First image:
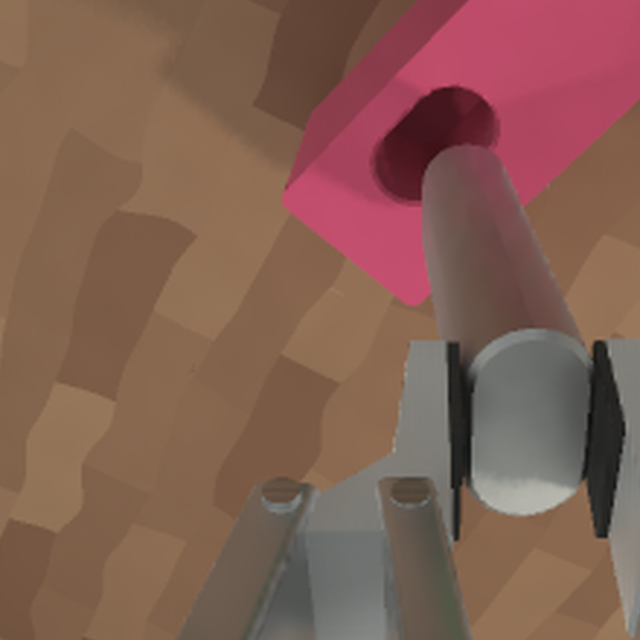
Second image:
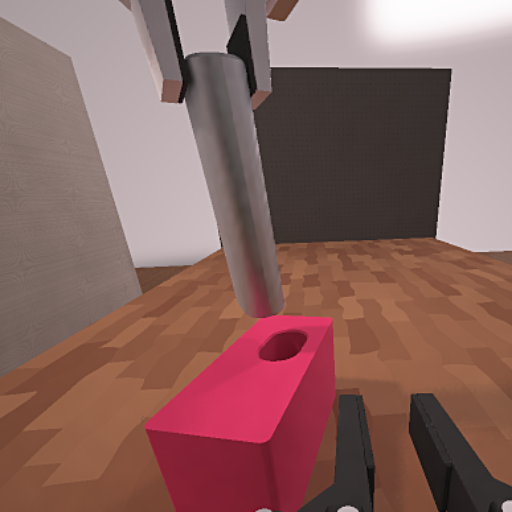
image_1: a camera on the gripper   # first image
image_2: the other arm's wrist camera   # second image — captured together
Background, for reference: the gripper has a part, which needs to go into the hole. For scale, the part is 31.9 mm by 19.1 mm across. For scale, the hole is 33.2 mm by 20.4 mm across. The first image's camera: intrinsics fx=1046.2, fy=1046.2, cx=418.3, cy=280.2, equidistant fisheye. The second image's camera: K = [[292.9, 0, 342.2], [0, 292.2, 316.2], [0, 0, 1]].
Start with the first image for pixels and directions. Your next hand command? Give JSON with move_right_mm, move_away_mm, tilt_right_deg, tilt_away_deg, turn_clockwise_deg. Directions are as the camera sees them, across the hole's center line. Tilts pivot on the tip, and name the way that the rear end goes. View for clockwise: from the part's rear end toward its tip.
{"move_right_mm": -7.0, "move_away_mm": -6.8, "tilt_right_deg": -5, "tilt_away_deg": 6, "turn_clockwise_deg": 42}
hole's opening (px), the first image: (434, 146)
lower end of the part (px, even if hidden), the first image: (464, 211)
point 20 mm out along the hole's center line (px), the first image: (433, 180)
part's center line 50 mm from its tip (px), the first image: (493, 306)
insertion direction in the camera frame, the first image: [0.03, -0.49, 0.87]
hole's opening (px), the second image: (283, 343)
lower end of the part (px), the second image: (260, 304)
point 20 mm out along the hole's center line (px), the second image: (279, 307)
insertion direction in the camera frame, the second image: [0.03, 0.92, 0.39]
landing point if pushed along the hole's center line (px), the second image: (266, 342)
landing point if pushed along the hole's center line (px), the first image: (463, 173)
